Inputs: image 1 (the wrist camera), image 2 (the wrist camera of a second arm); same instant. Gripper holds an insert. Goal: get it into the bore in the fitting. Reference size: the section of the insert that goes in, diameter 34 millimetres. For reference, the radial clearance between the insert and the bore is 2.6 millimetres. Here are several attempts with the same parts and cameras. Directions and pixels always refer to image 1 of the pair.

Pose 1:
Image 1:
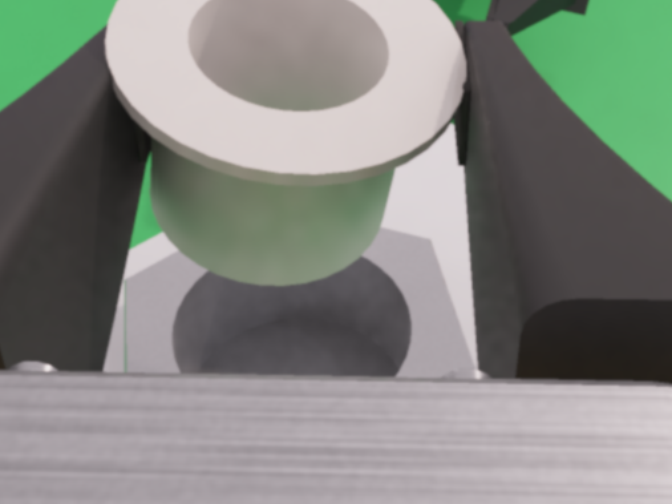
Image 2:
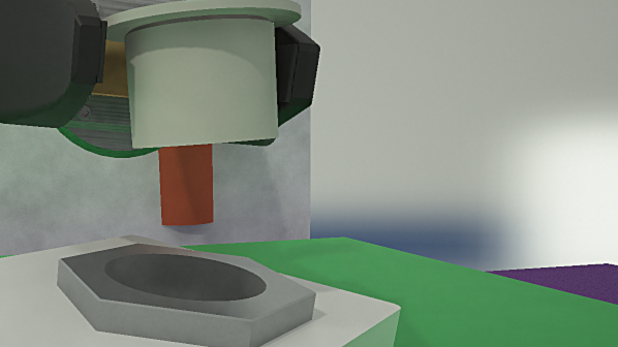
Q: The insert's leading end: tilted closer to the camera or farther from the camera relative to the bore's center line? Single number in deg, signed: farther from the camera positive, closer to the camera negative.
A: 6.9
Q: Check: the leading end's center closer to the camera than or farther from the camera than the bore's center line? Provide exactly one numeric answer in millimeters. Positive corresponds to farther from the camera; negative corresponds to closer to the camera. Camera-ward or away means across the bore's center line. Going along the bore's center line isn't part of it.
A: -2.7
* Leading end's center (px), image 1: (268, 189)
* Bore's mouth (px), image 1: (292, 325)
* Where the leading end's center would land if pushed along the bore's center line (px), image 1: (279, 339)
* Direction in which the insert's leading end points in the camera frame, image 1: [-0.14, 0.76, 0.64]
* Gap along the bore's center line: 31.6 mm

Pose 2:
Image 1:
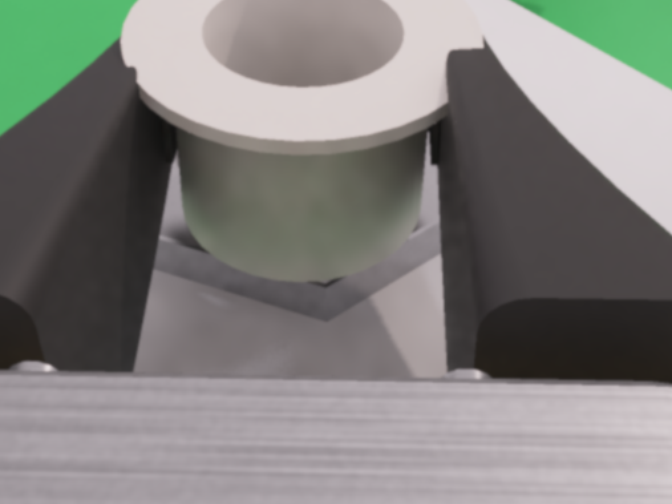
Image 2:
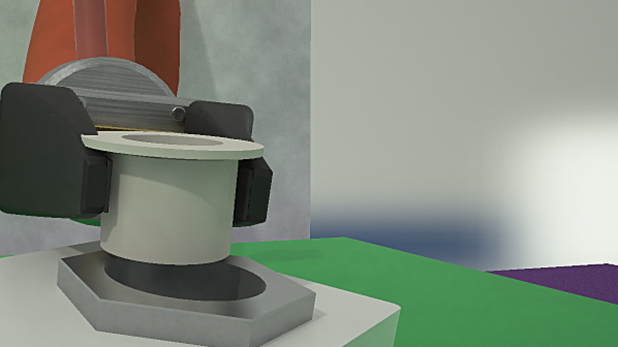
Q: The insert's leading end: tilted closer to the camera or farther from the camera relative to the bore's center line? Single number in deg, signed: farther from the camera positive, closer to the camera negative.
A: 0.0
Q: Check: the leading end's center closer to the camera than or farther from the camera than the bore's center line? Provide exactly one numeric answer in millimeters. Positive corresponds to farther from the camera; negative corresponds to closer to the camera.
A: -16.1
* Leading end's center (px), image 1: (302, 194)
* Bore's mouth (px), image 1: (300, 139)
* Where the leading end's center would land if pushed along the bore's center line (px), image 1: (302, 209)
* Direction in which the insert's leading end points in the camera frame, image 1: [-0.02, 0.83, 0.56]
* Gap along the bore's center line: 2.8 mm

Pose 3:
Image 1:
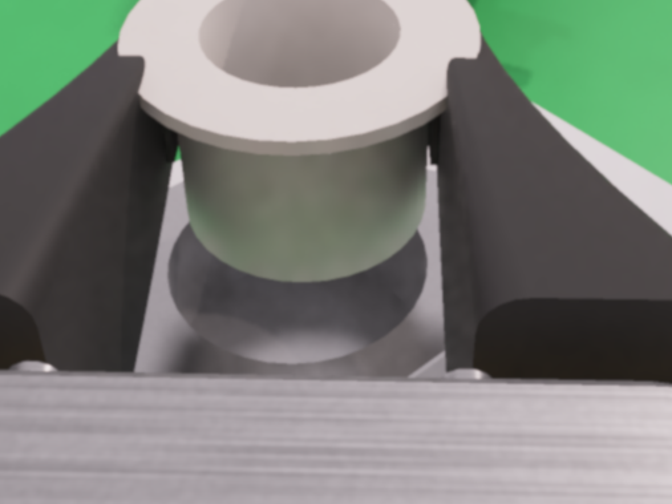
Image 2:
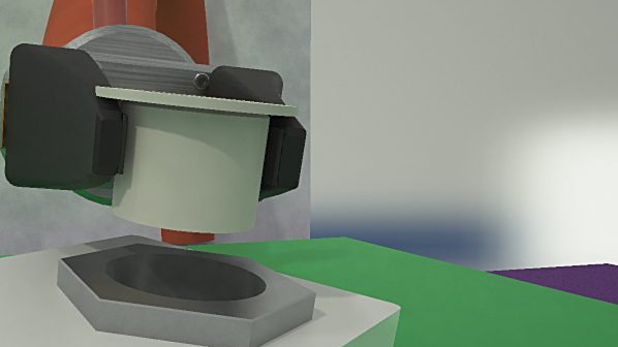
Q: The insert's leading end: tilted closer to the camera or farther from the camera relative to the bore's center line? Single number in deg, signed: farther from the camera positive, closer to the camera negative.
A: 0.0
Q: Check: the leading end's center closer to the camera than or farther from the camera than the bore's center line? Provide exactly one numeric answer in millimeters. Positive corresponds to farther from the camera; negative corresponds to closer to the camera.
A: -1.3
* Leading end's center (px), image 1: (306, 194)
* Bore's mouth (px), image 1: (297, 259)
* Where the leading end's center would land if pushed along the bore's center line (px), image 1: (309, 265)
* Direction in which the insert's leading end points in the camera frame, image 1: [0.02, 0.83, 0.56]
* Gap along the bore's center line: 14.1 mm

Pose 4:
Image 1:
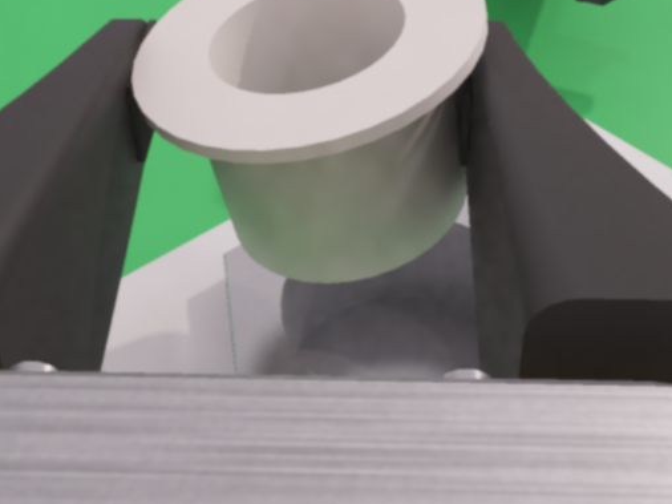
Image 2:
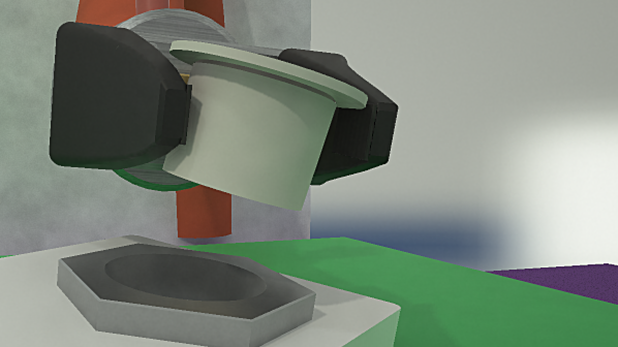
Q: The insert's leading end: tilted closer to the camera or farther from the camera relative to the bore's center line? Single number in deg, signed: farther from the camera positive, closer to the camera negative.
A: 0.9
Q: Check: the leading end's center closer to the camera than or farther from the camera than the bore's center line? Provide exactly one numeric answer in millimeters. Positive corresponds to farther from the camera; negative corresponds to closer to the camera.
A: 0.1
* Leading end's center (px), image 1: (349, 192)
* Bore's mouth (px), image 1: (407, 300)
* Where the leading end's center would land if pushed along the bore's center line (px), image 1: (350, 299)
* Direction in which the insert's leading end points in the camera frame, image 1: [0.20, 0.81, 0.55]
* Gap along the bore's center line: 21.6 mm

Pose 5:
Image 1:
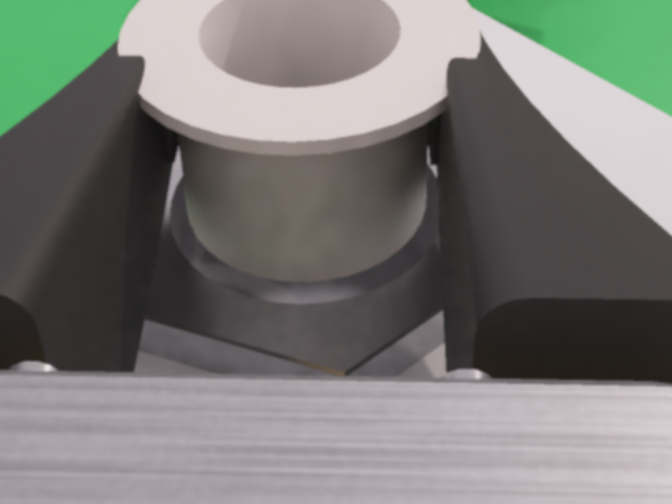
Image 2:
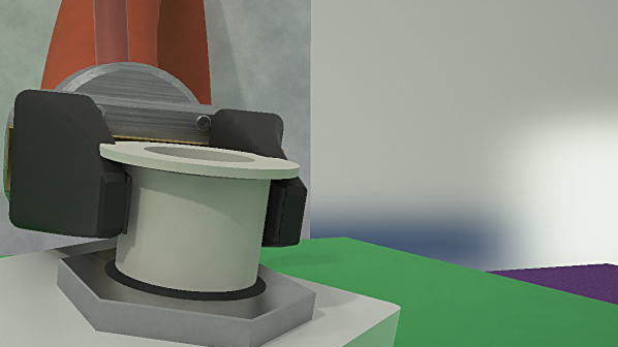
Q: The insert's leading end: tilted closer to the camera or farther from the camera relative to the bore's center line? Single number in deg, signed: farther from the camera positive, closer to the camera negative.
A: 0.0
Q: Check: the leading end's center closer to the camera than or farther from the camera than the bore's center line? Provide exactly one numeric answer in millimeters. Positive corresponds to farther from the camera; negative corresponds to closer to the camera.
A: 0.0
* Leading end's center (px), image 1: (306, 194)
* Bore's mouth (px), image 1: (307, 200)
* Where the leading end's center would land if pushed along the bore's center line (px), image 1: (307, 200)
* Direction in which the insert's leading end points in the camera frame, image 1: [0.02, 0.83, 0.56]
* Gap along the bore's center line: 1.3 mm

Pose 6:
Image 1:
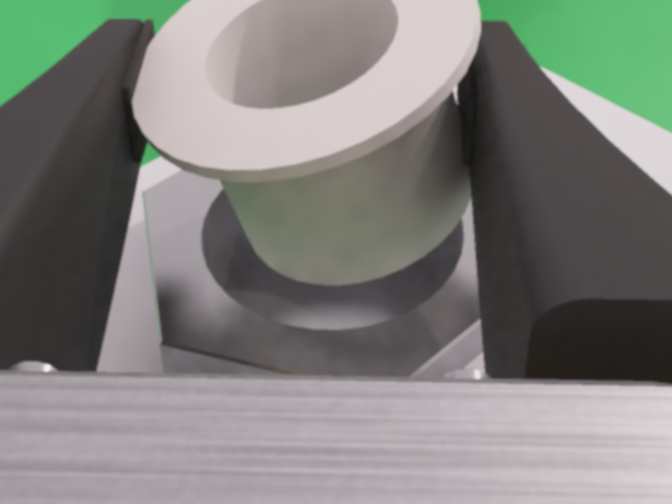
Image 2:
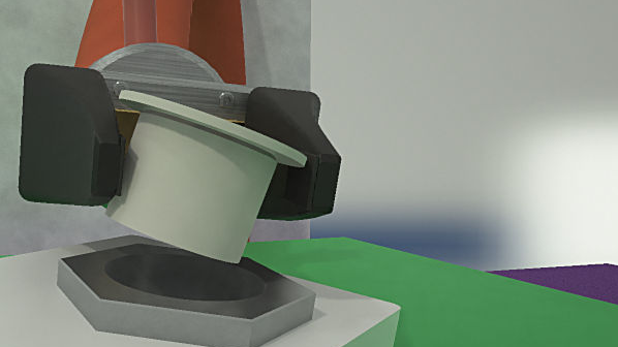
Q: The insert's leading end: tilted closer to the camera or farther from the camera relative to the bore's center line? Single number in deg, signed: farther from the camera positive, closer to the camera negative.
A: 3.5
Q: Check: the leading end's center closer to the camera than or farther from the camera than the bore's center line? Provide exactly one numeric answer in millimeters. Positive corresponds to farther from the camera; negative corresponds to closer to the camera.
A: -1.6
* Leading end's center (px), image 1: (358, 190)
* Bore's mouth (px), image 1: (332, 228)
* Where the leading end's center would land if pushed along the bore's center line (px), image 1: (358, 235)
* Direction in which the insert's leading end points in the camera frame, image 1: [0.28, 0.76, 0.59]
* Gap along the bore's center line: 8.8 mm
